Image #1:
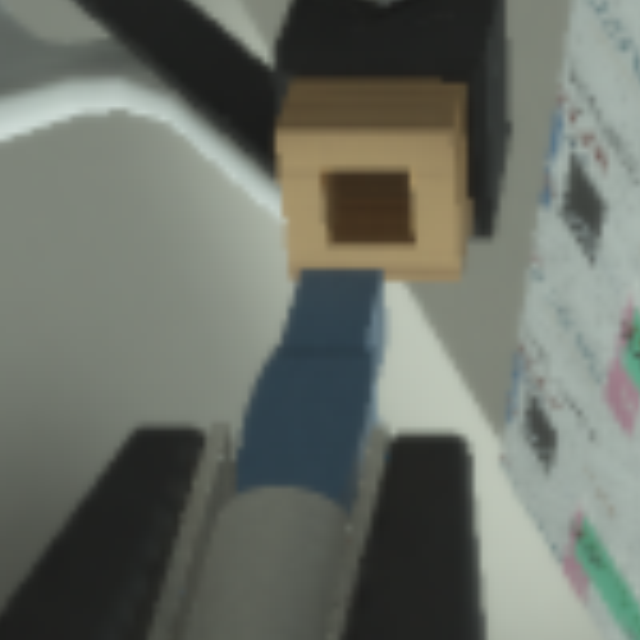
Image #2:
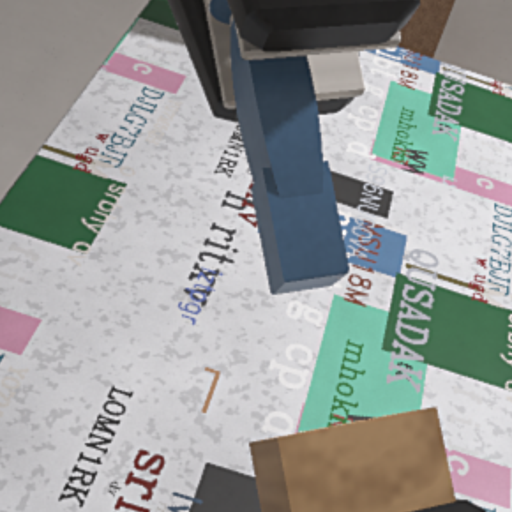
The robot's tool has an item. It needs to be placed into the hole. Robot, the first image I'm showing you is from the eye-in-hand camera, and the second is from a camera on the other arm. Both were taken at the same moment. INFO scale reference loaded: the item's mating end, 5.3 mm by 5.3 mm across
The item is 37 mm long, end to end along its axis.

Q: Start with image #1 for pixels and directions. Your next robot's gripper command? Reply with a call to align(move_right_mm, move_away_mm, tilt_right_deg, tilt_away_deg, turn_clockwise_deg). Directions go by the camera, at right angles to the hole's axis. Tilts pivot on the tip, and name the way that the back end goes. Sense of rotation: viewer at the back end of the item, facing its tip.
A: align(0.0, 0.0, 0, 0, 0)

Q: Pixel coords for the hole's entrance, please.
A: x=368, y=207

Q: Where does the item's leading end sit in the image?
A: x=345, y=300

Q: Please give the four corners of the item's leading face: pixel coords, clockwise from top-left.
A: x=301, y=265, x=383, y=267, x=388, y=335, x=308, y=333

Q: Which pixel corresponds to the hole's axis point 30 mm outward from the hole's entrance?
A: x=300, y=483

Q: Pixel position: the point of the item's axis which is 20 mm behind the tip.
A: x=297, y=497

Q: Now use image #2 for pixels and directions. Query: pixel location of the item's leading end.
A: x=309, y=284

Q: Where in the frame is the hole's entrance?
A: x=337, y=425

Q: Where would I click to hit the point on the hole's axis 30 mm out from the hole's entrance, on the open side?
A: x=265, y=58

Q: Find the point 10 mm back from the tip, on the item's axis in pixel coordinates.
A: x=285, y=162

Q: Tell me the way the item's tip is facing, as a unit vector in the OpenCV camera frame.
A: [0.19, 0.98, -0.09]

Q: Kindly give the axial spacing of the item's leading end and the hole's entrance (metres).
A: 0.0113

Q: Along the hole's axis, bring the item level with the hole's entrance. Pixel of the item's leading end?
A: x=337, y=425

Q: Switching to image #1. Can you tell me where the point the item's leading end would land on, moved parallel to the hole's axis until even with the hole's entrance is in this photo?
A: x=368, y=207
